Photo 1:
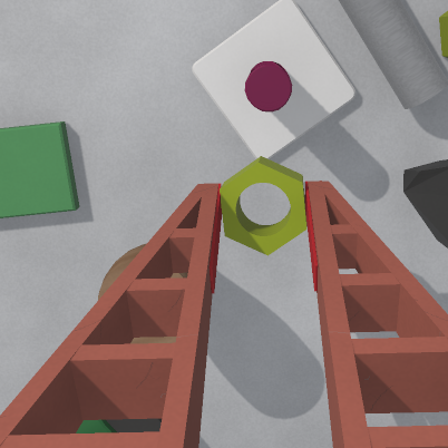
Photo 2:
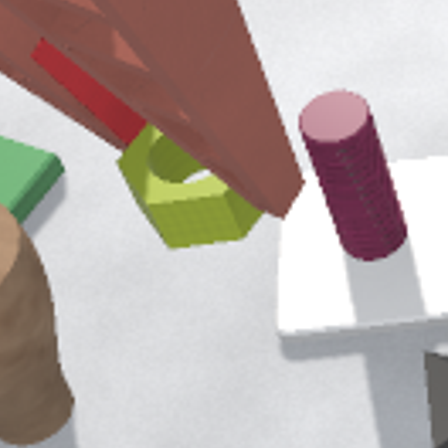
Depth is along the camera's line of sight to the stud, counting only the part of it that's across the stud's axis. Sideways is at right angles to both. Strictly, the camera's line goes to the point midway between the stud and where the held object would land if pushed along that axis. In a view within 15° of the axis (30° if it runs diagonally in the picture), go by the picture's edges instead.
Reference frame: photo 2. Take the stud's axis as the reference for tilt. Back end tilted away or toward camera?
away

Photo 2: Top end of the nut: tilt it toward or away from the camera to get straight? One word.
toward

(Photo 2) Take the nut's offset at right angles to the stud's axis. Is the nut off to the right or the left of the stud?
It's off to the left.

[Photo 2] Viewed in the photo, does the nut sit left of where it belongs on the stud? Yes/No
Yes

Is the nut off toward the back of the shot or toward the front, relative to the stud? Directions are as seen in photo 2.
Toward the front
